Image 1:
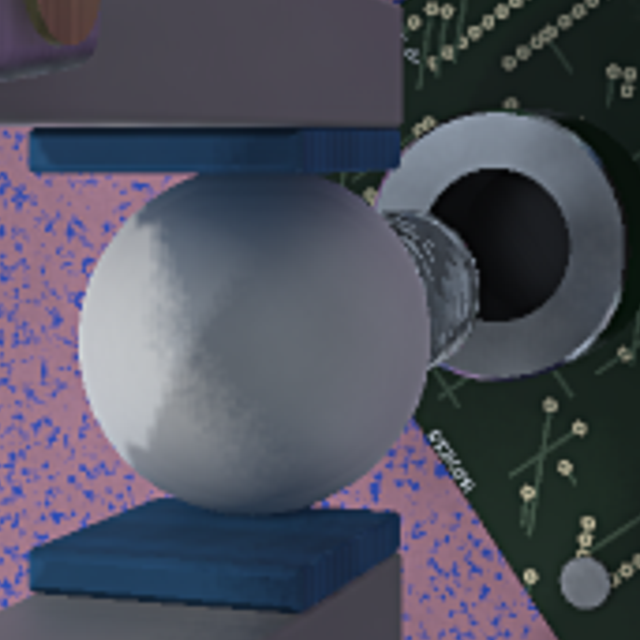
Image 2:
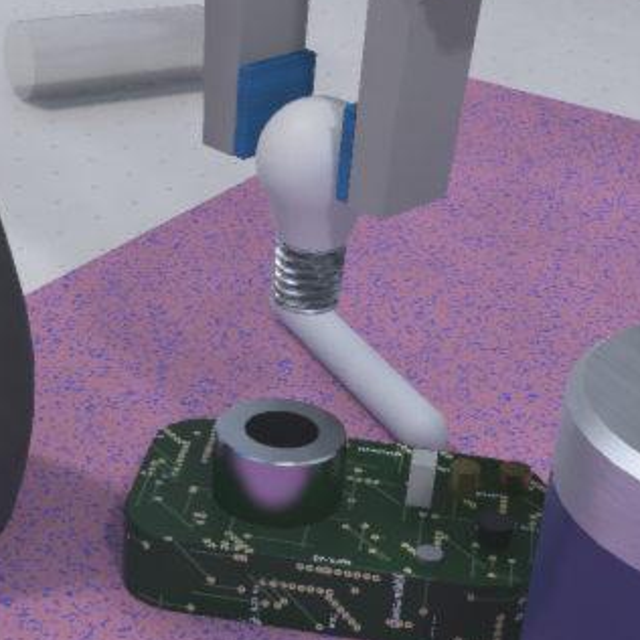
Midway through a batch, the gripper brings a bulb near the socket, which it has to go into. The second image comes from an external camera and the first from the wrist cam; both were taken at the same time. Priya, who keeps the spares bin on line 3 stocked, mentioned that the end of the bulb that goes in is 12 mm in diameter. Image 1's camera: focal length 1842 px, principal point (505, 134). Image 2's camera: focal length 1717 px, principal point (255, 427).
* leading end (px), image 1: (405, 290)
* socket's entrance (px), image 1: (495, 245)
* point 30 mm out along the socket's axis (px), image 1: (370, 269)
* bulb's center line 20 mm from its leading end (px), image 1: (291, 326)
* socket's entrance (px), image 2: (281, 429)
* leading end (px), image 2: (305, 299)
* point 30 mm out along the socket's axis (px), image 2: (295, 273)
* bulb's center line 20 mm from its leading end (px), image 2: (316, 189)
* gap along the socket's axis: 26 mm
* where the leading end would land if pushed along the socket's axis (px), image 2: (293, 431)
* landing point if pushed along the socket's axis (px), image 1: (506, 266)

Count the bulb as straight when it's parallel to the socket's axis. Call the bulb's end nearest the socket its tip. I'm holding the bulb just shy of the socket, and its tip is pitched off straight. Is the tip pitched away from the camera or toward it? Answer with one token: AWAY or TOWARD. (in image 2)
AWAY

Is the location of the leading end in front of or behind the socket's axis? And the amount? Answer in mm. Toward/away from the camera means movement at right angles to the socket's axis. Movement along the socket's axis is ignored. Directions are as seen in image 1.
in front, 1 mm

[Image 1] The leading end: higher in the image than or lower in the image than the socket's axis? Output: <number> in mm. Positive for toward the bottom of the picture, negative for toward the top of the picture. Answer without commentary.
2

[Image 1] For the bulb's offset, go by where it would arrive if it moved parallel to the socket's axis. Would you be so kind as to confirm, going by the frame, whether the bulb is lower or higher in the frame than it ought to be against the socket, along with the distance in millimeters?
Lower, 2 mm
